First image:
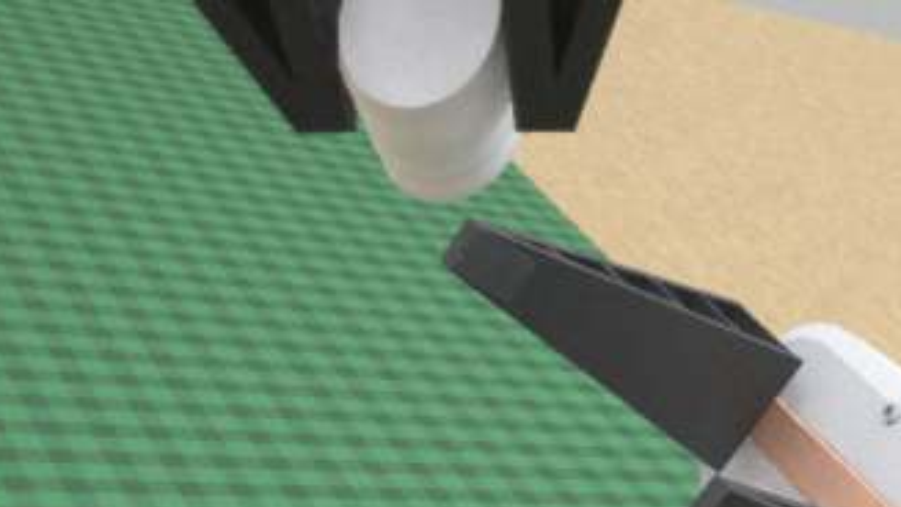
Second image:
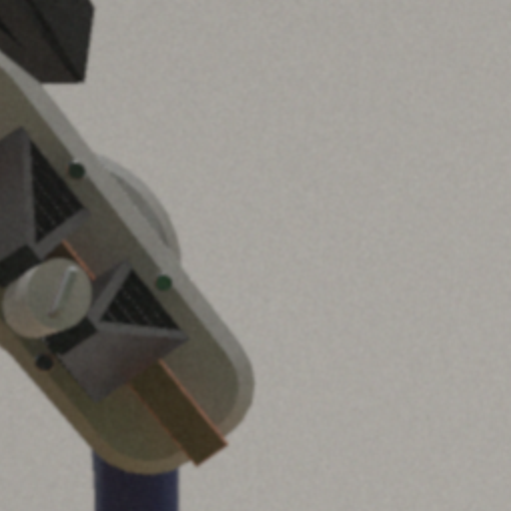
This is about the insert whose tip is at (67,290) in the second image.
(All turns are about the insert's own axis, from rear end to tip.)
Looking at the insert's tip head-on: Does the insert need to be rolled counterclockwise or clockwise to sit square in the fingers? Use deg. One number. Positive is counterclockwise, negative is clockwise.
-31
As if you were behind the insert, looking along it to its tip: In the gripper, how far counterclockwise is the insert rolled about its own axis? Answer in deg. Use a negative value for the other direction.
-31
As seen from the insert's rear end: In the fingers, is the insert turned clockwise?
Yes
